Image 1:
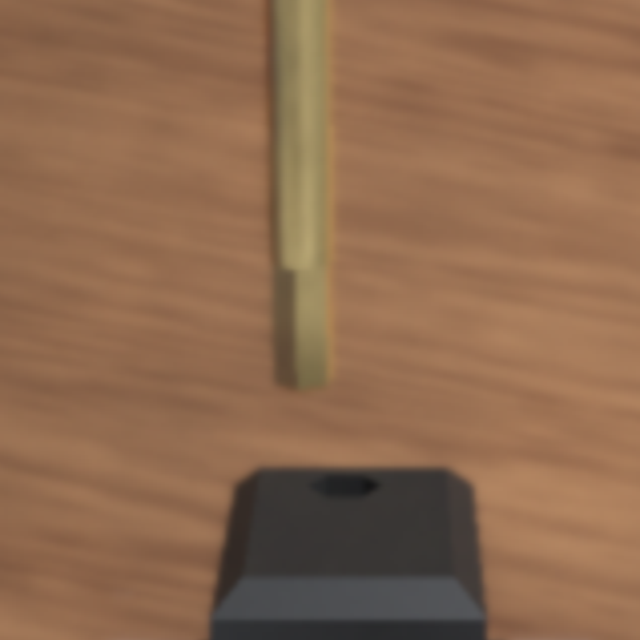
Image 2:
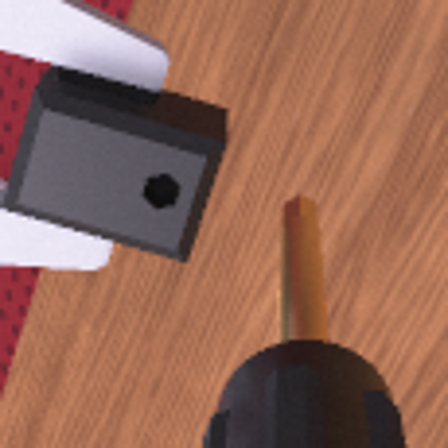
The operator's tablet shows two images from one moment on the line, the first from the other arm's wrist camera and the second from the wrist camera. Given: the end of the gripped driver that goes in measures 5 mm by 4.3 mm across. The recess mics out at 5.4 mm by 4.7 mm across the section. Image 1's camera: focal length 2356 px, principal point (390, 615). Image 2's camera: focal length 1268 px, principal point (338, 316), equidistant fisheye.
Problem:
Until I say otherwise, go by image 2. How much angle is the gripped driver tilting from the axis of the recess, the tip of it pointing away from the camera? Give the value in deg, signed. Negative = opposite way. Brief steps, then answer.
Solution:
Tip at (300, 211)
50 mm back along its center line: (304, 364)
If it were straight, that would be at (325, 370)
The difference has a component of 5.4 px toward the camera
At about 9.54 px/mm, that's 5.4 / 9.54 = 0.6 mm
Its tail end leans asin(0.6 / 50) = 1° that way, so its tip points away from the camera
Answer: +1
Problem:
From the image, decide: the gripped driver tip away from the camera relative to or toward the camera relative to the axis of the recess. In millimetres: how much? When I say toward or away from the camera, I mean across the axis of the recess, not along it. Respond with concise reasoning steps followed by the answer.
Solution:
Image 2: tip at (300, 211), recess at (161, 191)
Image 1: tip at (303, 383), recess at (344, 485)
Let g be the gap along the axis, d the offset away from image 2's camera, and s the offset to the right in image 2
s ≈ 18.3 mm
In image 2 it looks -0.8 mm out along the axis: 0.29 g + 0.94 d - 0.18 s = -0.8
In image 1 it looks 8.0 mm out along the axis: 0.95 g + 0.09 d + 0.31 s = 8.0
Solving: g = 2.3 mm, d = 2.0 mm
Answer: Away, 2.0 mm
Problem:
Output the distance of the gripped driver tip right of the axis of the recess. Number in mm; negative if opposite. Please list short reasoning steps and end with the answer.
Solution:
Tip at (300, 211), recess at (161, 191)
Gap along the axis ≈ 2.2 mm
Pushed straight in, it lands at (299, 206)
Its miss has a component of 138.3 px right
Scale that way ≈ 7.55 px/mm
Offset = 138.3 / 7.55 = 18.3 mm
Answer: +18.3
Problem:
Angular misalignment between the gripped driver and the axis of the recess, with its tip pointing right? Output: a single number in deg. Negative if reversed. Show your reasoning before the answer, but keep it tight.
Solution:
Tip at (300, 211)
50 mm back along its center line: (304, 364)
If it were straight, that would be at (325, 370)
The difference has a component of 21.4 px left
At about 10.56 px/mm, that's 21.4 / 10.56 = 2.0 mm
Its tail end leans asin(2.0 / 50) = 2° that way, so its tip points right
Answer: +2
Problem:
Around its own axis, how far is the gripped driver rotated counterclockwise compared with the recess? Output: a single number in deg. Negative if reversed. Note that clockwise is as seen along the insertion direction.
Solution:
+20
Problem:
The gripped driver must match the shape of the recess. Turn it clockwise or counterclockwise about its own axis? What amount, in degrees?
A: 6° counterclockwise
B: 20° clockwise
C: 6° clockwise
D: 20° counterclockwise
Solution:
B
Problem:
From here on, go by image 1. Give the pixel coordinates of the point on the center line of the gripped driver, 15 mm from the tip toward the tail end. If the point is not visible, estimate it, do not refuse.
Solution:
(300, 196)
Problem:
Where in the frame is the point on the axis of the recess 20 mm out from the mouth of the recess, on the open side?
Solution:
(342, 209)
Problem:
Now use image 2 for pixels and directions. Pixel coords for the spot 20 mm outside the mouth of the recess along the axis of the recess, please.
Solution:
(152, 240)
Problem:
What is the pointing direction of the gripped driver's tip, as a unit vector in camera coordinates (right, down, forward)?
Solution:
[-0.04, -0.37, 0.93]
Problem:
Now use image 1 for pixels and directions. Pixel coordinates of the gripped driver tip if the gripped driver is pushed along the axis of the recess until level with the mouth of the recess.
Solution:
(304, 410)
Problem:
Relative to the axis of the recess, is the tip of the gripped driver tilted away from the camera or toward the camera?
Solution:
Away
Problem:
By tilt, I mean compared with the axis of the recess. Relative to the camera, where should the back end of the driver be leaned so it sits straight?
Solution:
Away from the camera
